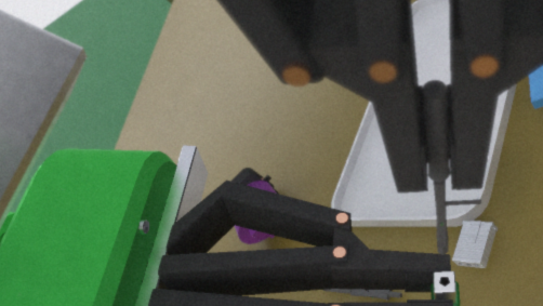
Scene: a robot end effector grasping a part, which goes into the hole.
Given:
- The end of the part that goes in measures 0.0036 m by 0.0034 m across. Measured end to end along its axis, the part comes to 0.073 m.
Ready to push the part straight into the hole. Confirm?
Yes. It's lined up and straight, so guide it straight in.
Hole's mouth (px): (444, 281)
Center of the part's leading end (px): (443, 250)
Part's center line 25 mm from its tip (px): (440, 209)
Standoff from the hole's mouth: 23.6 mm
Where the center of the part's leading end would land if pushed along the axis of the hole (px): (444, 281)
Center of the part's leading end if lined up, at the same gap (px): (443, 250)
